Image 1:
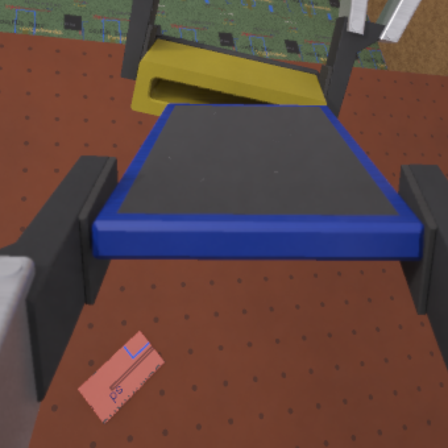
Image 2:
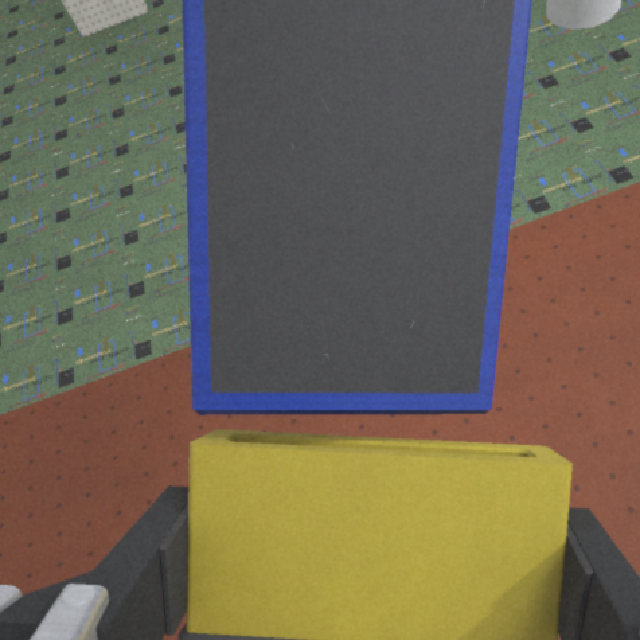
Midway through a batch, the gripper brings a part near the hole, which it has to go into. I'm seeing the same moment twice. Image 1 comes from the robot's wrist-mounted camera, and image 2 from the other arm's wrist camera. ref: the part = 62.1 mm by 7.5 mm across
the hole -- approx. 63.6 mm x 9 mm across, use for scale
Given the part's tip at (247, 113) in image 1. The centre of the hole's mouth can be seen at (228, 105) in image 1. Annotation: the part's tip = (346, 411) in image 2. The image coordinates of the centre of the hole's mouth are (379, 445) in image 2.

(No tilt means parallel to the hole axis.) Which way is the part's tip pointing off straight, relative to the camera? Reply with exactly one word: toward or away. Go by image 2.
away
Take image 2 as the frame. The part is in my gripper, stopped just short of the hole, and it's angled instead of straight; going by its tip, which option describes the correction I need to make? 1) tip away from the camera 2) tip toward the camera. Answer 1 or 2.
2
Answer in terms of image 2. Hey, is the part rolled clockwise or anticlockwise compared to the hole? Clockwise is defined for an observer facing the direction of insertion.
anticlockwise
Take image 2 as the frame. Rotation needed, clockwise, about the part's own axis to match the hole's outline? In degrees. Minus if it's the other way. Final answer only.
12
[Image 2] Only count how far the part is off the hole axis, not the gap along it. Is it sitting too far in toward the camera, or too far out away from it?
Too far in toward the camera
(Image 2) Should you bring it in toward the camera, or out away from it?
Out away from it
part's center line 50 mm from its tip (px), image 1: (250, 145)
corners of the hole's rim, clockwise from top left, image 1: (152, 77), (309, 112), (303, 133), (148, 98)
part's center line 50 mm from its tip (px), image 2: (356, 157)
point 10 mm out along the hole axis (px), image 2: (382, 398)
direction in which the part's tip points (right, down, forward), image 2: [-0.05, 0.97, 0.25]
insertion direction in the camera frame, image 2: [-0.05, 0.99, 0.10]
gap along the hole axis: 6.9 mm
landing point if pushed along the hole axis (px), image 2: (344, 444)
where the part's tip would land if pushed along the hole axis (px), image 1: (247, 107)
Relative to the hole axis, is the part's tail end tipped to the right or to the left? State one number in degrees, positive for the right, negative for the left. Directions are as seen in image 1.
1
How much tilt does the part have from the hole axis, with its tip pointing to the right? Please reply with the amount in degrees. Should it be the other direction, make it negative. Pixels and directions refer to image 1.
-1
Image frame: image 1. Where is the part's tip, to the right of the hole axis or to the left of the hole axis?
right
